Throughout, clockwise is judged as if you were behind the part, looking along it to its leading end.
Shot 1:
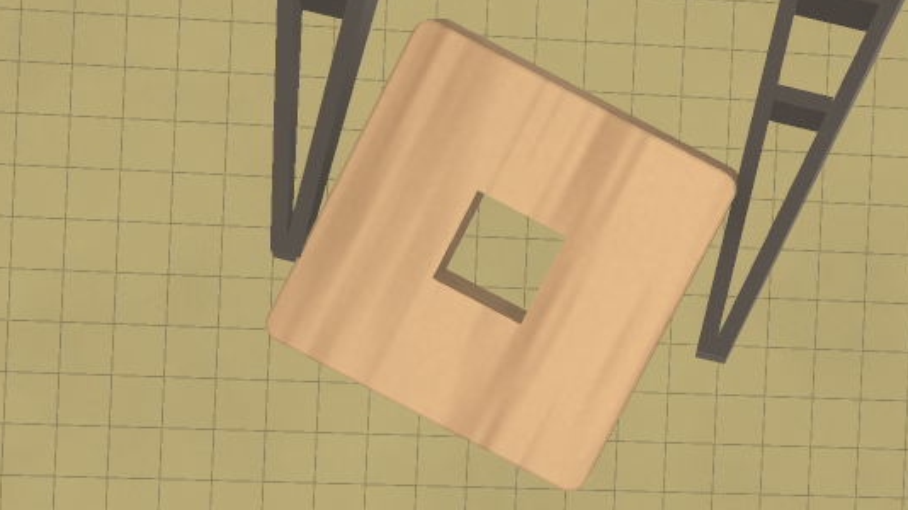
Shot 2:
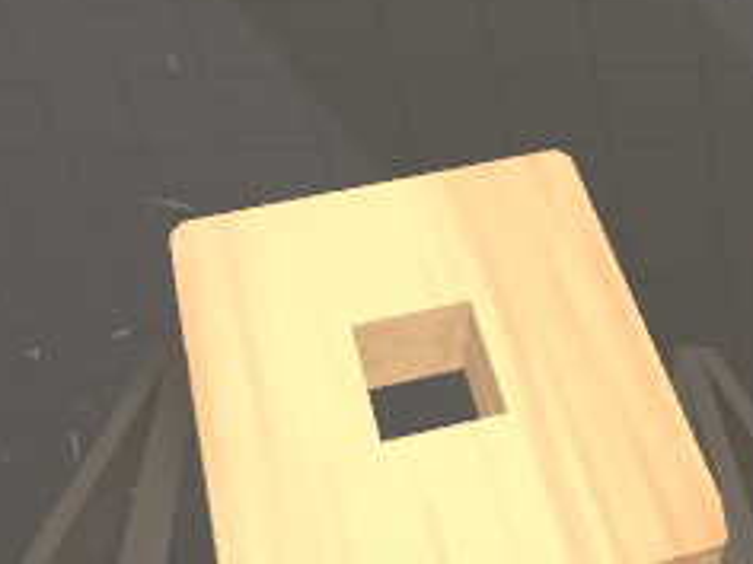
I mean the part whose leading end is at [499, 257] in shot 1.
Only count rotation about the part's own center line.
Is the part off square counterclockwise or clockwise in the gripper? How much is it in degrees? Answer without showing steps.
Counterclockwise, 14°
